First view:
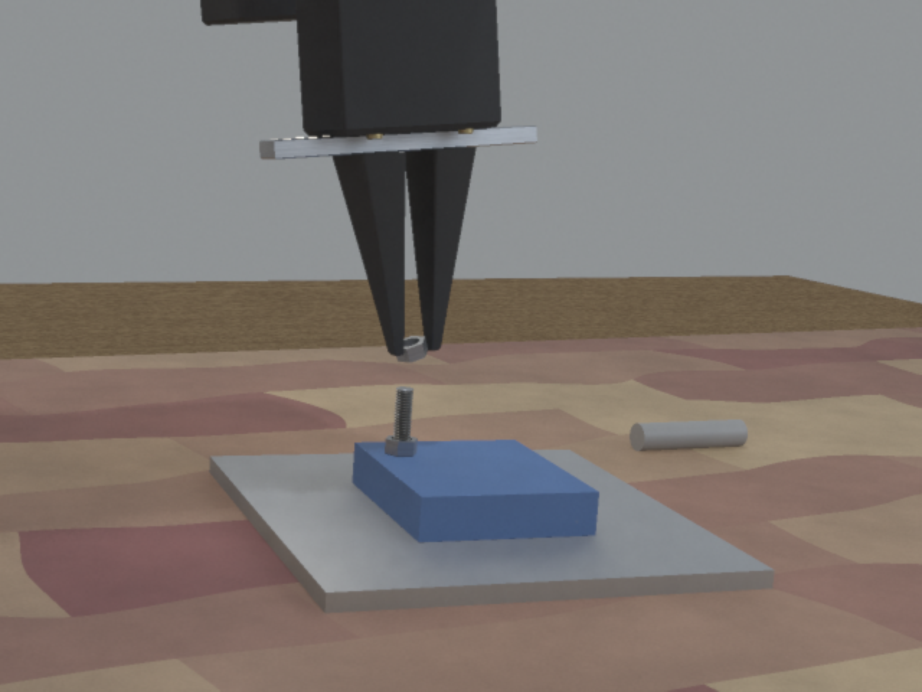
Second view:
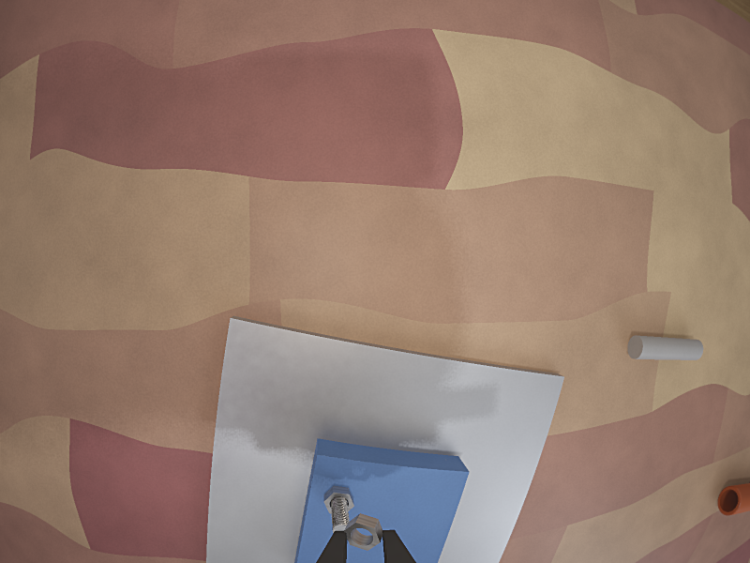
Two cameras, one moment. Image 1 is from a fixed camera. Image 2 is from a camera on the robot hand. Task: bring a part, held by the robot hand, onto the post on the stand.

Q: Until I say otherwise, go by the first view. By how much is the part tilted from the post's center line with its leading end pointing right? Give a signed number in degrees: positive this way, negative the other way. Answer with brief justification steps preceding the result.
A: Leading end at (413,356)
10 mm back along its center line: (406,328)
If it were straight, that would be at (415,326)
The difference has a component of 9.0 px left
At about 3.04 px/mm, that's 9.0 / 3.04 = 3.0 mm
Its rear end leans asin(3.0 / 10) = 17° that way, so its leading end points right
Answer: 17
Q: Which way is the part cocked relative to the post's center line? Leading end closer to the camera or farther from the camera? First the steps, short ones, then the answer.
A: If it were straight, the part would be seen about 80° from end-on
It's seen about 68° from end-on
Its rear end leans 80 - 68 = 12° closer to the camera, so its leading end points farther from the camera
Answer: Farther
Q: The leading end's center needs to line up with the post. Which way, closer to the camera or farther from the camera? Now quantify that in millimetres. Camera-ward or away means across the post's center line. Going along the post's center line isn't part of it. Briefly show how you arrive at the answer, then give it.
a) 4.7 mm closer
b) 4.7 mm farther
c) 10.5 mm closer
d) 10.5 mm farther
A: The first view: leading end at (413,356), post at (404,388)
The second view: leading end at (366,527), post at (341,531)
Let g be the gap along the axis, d the offset away from the first view's camera, and s the offset to the right in the first view
s ≈ 2.0 mm
In the first view it looks 10.7 mm out along the axis: 0.98 g + 0.2 d = 10.7
In the second view it looks -0.7 mm out along the axis: 0.61 g - 0.66 d + 0.44 s = -0.7
Solving: g = 8.8 mm, d = 10.5 mm
Answer: c
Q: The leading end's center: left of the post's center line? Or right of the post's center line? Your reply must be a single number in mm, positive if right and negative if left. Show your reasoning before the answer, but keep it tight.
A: Leading end at (413,356), post at (404,388)
Gap along the axis ≈ 8.8 mm
Pushed straight on, it lands at (411,382)
Its miss has a component of 6.1 px right
Scale that way ≈ 3.05 px/mm
Offset = 6.1 / 3.05 = 2.0 mm
Answer: 2.0
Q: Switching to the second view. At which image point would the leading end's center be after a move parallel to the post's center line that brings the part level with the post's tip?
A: (363,511)
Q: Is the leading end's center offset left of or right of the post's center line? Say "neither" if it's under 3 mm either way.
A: Right
